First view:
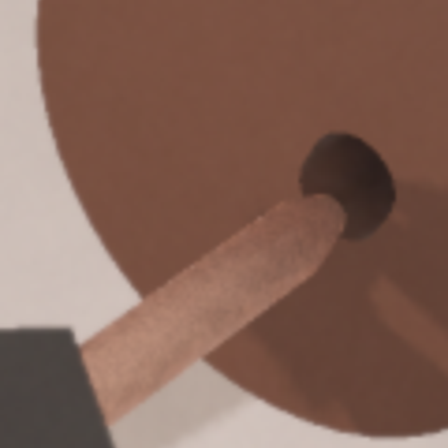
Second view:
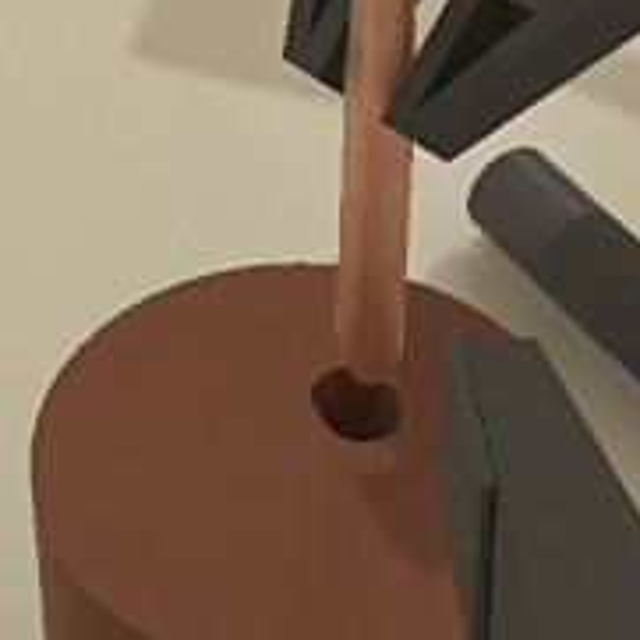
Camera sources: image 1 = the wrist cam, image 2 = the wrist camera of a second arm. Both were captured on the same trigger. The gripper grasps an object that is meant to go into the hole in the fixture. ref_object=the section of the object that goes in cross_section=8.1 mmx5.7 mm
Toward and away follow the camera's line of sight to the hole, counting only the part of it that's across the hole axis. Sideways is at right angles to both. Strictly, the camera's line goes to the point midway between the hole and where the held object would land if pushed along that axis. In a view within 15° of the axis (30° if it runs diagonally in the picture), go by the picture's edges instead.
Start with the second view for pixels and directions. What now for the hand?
It's lined up and straight, so slide it straight in.
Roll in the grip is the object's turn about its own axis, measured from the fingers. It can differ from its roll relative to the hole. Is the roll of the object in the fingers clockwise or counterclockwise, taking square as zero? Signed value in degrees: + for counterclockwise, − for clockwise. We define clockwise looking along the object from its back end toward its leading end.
-23
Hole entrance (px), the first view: (346, 186)
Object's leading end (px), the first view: (325, 217)
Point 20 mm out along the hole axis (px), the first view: (194, 297)
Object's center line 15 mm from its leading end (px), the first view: (209, 302)
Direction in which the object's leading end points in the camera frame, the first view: [0.69, -0.36, 0.63]
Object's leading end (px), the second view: (367, 369)
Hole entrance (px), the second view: (357, 403)
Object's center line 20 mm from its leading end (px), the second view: (374, 218)
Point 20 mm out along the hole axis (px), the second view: (363, 256)
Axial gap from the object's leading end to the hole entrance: 4 mm
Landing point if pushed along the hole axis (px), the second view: (365, 400)
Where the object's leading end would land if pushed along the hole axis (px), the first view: (355, 195)
